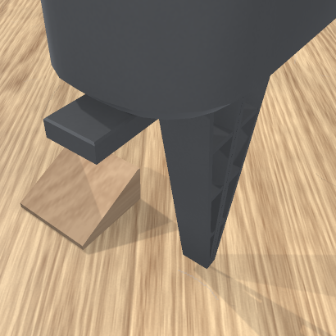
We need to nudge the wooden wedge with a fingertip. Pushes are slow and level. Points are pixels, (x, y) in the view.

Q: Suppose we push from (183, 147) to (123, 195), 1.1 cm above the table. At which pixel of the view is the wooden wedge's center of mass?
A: (87, 186)

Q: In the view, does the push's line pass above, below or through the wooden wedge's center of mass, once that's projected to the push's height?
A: Below it

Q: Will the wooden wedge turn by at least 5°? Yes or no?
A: Yes
